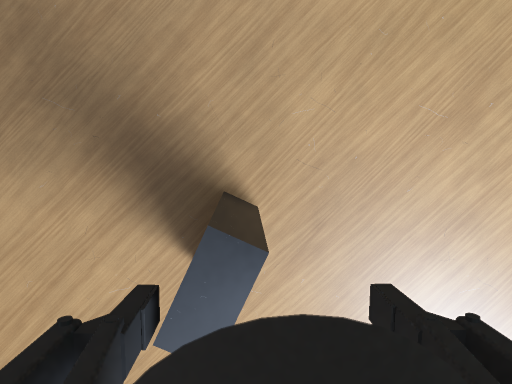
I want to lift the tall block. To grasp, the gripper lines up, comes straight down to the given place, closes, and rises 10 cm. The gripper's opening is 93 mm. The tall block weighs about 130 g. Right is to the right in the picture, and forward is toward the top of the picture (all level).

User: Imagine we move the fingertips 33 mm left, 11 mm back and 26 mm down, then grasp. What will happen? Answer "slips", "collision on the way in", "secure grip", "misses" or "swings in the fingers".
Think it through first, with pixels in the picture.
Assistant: Open fingertips: (108, 302) and (288, 301)
Their height above the table: 64 mm
Way in: clear.
The fingers overlap it by 45 mm from their tips.
Width at the pads: 30 mm
Once gripped, the pads press on it about 10° from head-on.
Weight: about 130 g
Center of mass: (219, 256), 22 mm horizontally from the middle of where it's gripped
The pads can hold that.
Answer: secure grip

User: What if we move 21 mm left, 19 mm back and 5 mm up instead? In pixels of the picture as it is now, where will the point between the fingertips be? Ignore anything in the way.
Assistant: (218, 350)

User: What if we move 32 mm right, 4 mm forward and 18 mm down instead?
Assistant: (327, 278)

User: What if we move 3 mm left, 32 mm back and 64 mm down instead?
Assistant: (253, 306)

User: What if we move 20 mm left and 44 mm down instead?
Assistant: (224, 269)
